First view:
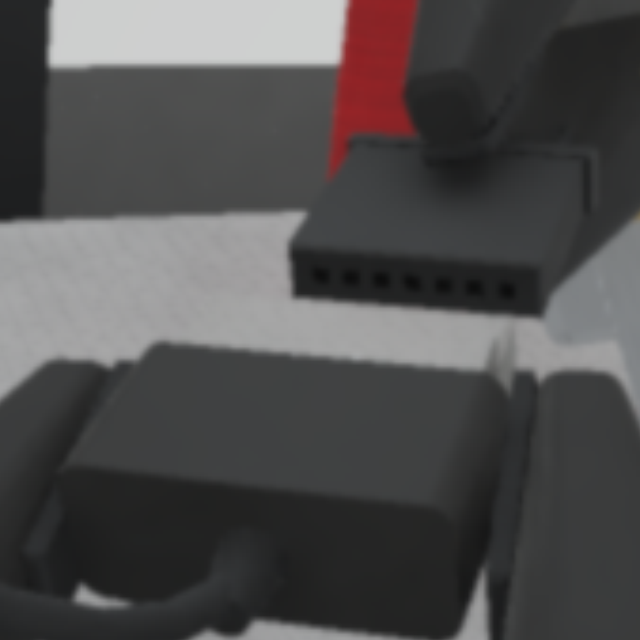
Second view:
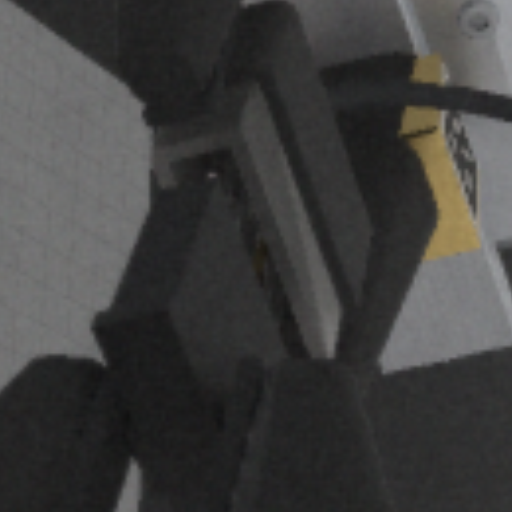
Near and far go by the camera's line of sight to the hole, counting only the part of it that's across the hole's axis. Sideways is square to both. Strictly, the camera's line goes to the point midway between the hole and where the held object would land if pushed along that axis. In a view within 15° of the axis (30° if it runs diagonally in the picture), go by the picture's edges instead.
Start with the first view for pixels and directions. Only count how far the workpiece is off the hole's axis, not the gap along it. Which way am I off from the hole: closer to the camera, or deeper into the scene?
Closer to the camera.
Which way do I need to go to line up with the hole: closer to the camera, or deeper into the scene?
Deeper into the scene.
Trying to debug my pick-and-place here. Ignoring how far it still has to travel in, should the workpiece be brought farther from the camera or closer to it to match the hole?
Farther
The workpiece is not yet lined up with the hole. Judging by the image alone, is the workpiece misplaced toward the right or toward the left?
Toward the right
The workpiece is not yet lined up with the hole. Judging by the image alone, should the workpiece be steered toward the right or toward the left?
Toward the left
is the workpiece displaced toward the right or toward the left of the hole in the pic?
toward the right
